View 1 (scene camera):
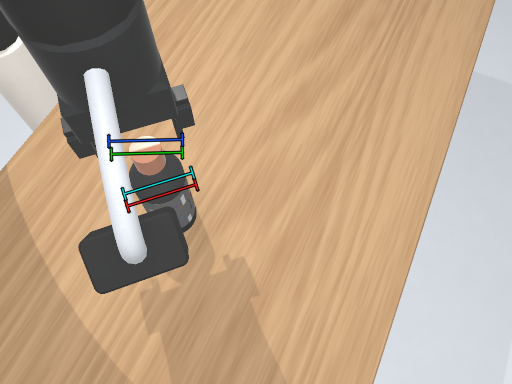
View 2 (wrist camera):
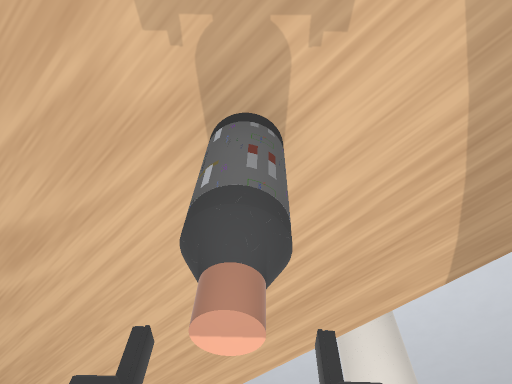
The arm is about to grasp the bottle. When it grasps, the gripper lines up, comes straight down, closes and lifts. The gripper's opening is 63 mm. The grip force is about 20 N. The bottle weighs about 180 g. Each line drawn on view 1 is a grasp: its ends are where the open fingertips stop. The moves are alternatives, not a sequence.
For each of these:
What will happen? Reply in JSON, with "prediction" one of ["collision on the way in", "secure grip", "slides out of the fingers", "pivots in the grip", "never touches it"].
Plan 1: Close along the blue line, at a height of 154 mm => {"prediction": "never touches it"}
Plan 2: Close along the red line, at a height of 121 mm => {"prediction": "never touches it"}
